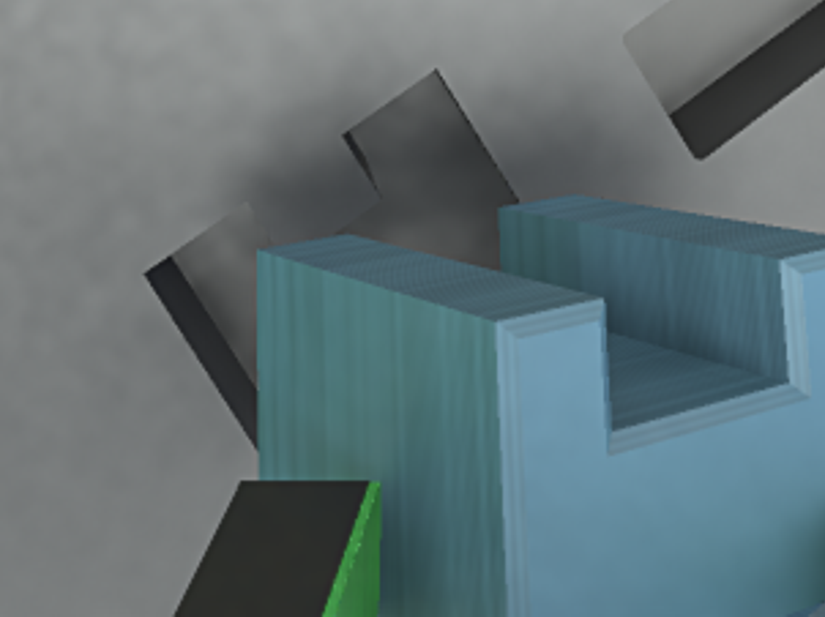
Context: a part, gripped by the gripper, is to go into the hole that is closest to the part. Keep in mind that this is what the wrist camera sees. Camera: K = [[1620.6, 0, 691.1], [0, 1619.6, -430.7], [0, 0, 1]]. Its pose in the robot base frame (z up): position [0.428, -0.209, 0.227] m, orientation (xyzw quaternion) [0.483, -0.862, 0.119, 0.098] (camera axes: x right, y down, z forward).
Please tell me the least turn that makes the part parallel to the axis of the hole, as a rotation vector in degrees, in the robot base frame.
[-20, 4, 0]
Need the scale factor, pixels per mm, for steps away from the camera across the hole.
8.5
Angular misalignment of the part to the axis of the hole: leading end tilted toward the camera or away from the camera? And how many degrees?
1 degree away
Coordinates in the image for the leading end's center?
[425, 406]
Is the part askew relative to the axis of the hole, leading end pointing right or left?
Left
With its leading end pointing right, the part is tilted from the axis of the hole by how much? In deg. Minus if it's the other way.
-20
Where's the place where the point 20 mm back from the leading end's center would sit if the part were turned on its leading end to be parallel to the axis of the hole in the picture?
[454, 494]
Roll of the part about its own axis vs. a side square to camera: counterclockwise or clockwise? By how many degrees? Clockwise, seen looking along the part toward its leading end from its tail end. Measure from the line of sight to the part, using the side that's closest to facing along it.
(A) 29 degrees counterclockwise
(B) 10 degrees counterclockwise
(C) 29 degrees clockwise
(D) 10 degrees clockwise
A
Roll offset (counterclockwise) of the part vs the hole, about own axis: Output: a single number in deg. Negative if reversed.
-32
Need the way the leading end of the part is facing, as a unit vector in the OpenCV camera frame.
[-0.57, 0.22, 0.79]
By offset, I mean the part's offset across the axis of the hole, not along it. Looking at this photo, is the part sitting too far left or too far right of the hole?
It's sitting too far right.
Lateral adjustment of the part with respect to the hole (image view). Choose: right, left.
Left
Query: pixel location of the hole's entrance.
[381, 306]
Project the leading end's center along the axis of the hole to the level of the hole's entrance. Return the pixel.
[389, 300]
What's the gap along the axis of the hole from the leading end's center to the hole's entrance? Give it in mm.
33.2 mm
